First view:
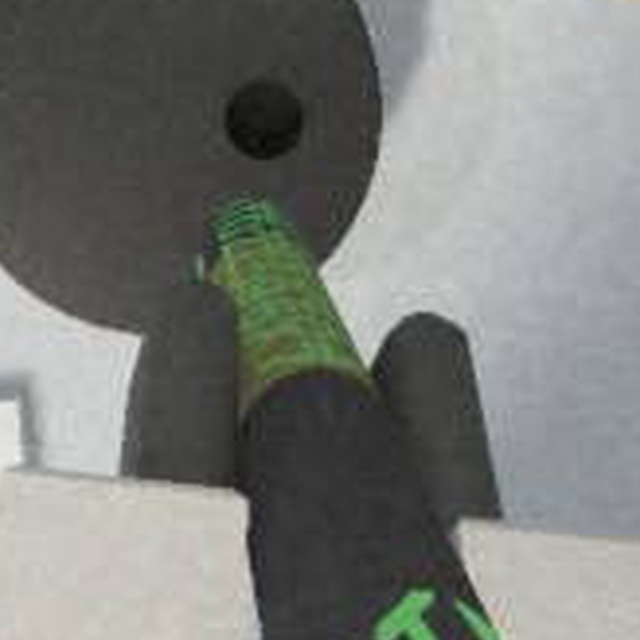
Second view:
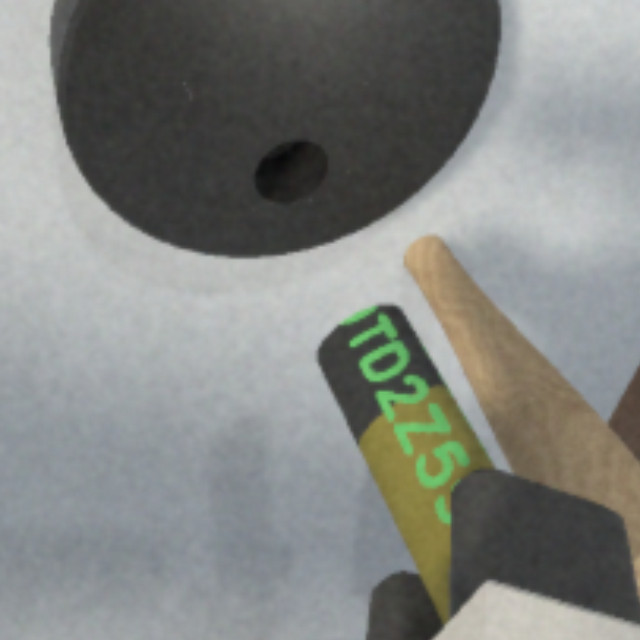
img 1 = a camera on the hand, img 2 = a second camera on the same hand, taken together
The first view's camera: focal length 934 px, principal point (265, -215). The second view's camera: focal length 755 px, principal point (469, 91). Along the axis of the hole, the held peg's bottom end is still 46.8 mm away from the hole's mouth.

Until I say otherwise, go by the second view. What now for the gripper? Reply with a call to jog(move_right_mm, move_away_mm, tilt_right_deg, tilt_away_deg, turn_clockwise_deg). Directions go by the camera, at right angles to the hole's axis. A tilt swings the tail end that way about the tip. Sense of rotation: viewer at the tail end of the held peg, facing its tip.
jog(3.1, 2.2, 0, -11, 0)
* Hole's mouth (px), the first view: (264, 119)
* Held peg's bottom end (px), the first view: (250, 254)
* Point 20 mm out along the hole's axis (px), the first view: (260, 158)
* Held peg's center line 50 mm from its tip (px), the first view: (315, 455)
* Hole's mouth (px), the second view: (292, 172)
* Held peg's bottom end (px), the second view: (361, 336)
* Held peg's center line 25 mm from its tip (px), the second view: (438, 481)
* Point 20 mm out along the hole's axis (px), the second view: (325, 231)
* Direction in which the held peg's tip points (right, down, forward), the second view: [-0.52, -0.61, 0.59]
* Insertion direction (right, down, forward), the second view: [-0.48, -0.48, 0.73]
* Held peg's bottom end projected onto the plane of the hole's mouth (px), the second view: (274, 172)
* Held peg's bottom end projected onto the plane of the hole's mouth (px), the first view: (262, 139)
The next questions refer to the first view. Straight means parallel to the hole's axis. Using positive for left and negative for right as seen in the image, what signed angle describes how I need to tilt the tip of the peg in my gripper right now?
-9°
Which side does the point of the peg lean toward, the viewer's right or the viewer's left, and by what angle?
The viewer's left, 9°
